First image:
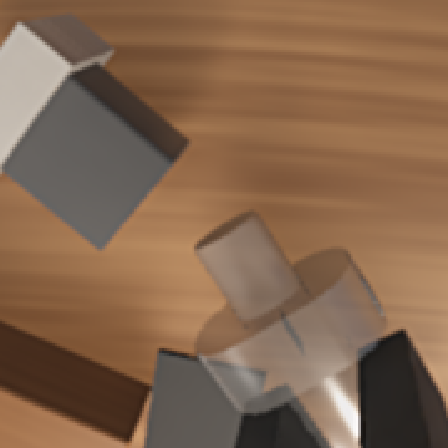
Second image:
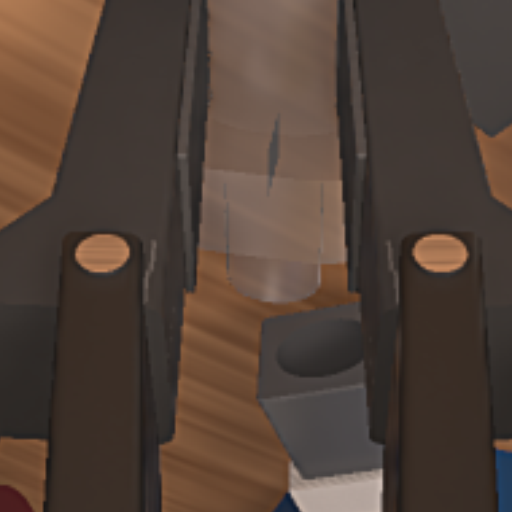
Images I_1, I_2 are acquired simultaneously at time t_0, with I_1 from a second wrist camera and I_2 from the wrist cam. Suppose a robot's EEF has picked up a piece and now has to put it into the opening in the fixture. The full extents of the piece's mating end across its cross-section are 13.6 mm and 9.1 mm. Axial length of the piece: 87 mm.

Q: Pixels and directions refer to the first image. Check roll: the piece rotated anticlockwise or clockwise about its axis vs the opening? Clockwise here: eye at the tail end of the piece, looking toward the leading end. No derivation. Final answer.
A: clockwise
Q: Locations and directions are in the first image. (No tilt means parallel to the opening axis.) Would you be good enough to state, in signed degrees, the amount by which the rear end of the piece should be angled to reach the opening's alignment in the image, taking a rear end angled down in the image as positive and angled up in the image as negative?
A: -16°
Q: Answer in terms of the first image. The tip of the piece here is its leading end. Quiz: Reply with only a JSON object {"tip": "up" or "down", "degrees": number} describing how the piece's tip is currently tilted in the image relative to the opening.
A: {"tip": "up", "degrees": 16}
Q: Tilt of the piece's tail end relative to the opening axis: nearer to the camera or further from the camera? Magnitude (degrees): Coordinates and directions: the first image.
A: further, 8°
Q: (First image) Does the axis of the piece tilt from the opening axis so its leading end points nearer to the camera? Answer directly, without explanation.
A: yes
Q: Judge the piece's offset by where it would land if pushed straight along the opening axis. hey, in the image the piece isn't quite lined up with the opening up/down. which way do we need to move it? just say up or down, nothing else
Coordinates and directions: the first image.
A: down
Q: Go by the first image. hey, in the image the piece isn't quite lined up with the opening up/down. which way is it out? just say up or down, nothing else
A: up
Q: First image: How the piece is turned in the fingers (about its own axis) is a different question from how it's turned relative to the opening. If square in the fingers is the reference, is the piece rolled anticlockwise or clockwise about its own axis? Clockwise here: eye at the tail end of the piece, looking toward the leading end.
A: clockwise
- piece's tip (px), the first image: (223, 229)
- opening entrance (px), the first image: (147, 195)
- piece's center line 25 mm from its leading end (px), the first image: (294, 335)
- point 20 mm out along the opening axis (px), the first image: (232, 266)
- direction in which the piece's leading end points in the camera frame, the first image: [-0.48, -0.75, -0.46]
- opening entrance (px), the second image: (325, 347)
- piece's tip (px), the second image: (273, 280)
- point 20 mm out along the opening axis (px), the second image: (285, 263)
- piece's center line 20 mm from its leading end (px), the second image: (273, 179)
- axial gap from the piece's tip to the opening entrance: 14.6 mm
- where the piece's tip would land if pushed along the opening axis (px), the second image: (302, 340)
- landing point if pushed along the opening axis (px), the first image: (162, 177)
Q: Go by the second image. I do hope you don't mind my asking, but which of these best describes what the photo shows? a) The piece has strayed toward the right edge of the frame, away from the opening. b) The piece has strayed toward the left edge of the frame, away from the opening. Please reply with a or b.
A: b
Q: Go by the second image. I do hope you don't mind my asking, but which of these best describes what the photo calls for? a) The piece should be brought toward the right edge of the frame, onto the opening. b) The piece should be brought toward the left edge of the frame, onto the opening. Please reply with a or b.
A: a
